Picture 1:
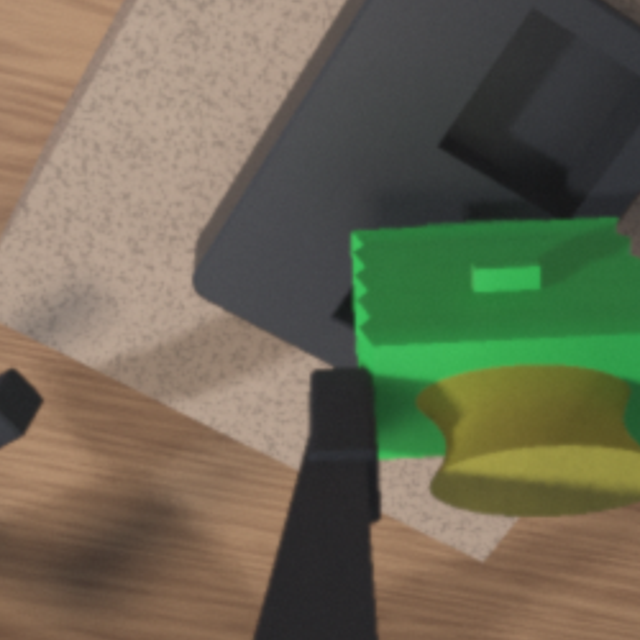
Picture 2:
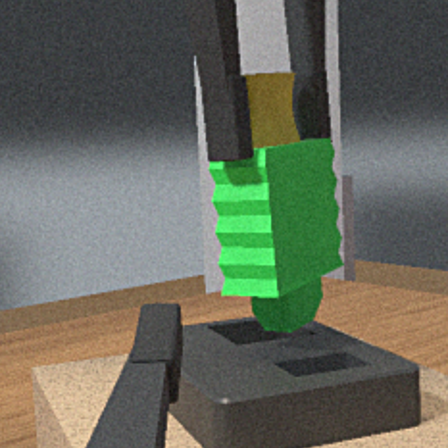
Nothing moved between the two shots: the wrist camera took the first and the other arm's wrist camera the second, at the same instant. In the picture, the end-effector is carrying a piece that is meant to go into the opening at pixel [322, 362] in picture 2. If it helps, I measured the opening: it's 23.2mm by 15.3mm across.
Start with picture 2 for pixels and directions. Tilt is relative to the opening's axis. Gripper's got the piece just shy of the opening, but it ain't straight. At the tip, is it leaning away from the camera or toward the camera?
Away

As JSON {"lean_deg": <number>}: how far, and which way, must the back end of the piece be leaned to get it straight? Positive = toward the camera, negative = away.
{"lean_deg": -2}

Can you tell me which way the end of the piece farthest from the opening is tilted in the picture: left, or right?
Left

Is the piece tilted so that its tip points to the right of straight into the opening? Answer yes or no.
yes

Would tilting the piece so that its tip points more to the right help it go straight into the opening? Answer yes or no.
no

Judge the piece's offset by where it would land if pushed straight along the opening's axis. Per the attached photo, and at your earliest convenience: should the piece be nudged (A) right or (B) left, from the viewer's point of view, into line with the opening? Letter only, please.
A

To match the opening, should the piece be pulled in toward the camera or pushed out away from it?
Pulled in

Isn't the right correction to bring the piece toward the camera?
Yes
